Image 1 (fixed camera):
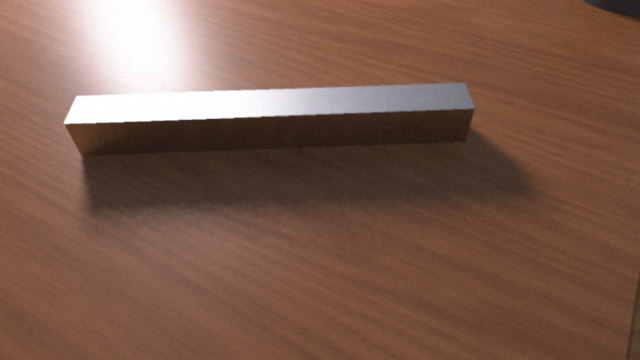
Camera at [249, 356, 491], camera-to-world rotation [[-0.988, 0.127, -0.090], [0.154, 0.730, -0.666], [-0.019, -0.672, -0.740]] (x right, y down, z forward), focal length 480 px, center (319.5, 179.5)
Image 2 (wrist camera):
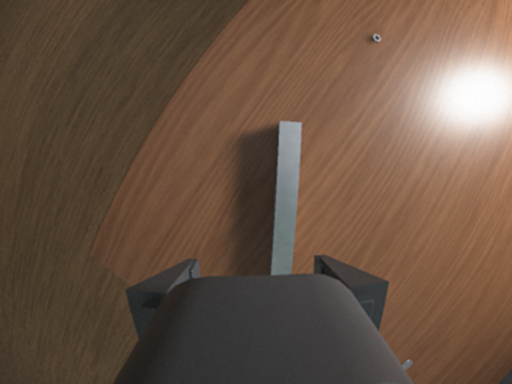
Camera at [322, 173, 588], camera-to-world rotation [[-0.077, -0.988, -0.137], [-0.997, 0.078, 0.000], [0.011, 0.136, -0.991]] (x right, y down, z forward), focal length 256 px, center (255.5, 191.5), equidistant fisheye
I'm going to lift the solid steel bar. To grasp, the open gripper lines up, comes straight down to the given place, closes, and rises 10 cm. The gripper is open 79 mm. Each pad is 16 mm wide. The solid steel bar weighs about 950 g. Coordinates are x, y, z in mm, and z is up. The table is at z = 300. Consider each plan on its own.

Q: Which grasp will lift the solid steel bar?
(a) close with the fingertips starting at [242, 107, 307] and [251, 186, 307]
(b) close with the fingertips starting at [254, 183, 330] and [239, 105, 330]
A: (a)

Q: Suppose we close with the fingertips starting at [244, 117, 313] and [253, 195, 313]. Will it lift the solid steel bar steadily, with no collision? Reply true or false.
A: true

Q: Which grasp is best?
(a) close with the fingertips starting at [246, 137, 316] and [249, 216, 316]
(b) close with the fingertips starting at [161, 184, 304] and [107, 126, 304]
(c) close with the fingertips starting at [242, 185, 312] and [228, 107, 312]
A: (c)

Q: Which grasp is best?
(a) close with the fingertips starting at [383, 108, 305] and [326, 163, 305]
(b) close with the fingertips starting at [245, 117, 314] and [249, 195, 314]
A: (b)

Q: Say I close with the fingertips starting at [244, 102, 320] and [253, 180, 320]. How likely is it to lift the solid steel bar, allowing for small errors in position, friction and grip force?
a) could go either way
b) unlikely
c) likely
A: c

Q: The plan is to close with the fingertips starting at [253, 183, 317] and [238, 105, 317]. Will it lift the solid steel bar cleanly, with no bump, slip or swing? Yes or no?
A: Yes
